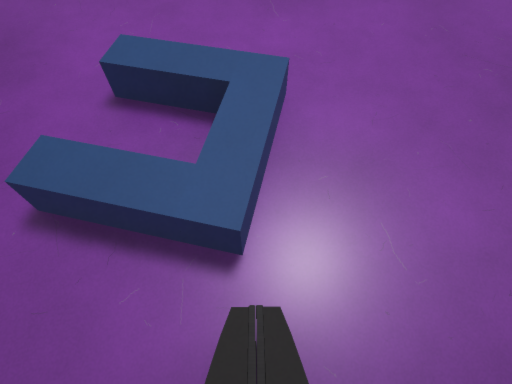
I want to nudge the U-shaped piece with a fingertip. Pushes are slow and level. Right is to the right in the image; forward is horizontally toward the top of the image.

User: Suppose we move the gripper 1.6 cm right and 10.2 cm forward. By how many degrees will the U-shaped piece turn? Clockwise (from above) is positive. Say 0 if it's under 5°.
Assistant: 0
